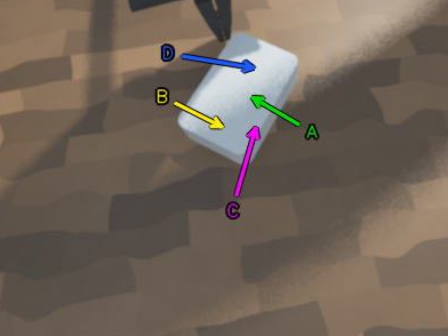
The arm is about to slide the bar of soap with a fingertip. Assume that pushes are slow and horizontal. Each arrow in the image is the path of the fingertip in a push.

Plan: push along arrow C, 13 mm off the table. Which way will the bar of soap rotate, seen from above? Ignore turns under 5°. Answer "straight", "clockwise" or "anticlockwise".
anticlockwise

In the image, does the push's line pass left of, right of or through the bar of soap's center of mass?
Right of it

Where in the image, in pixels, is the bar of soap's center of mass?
(242, 96)
